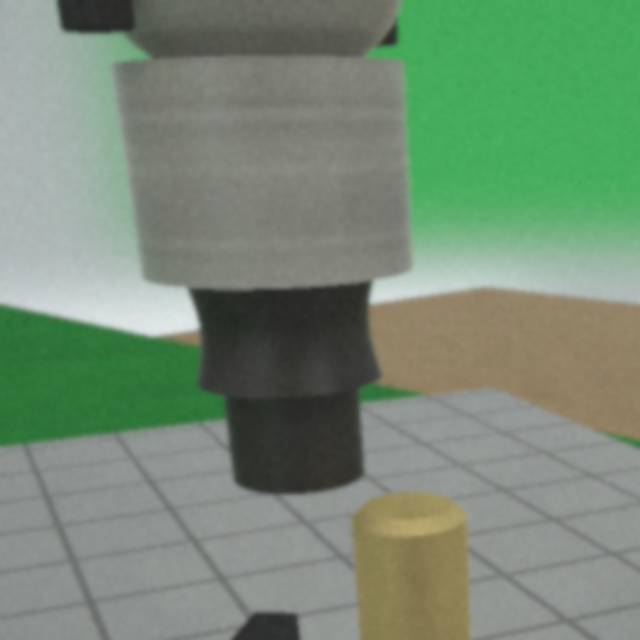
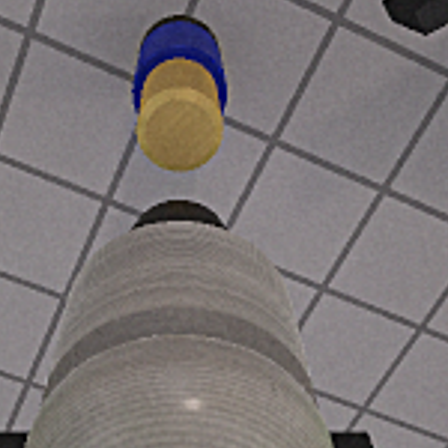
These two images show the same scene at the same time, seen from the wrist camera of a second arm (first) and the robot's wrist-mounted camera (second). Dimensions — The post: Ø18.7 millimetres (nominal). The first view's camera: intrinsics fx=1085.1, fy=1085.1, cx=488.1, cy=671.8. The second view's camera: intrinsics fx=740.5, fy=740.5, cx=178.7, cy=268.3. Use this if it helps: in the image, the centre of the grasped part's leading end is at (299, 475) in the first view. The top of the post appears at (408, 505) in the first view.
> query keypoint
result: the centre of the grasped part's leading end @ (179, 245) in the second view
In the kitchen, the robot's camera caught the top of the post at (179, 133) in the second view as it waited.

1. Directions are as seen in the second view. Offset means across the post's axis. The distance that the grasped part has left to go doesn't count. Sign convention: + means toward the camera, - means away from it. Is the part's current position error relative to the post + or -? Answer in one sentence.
The error is -.
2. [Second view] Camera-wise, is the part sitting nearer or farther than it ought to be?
farther
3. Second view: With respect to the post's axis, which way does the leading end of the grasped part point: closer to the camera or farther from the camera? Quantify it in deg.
0 deg
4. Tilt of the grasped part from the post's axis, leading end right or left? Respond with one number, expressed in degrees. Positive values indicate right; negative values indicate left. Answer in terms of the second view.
0
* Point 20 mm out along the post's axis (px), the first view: (401, 378)
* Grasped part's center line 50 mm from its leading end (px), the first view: (269, 159)
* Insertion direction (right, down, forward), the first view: [0.02, 0.89, 0.45]
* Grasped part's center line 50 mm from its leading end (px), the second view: (179, 376)
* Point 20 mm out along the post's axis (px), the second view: (179, 166)
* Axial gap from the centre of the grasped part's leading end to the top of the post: 0 mm
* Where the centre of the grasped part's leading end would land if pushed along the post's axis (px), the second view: (179, 244)
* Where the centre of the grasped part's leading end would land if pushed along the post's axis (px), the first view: (299, 476)
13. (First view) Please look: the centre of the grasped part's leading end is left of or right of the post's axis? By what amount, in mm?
Left, 18 mm
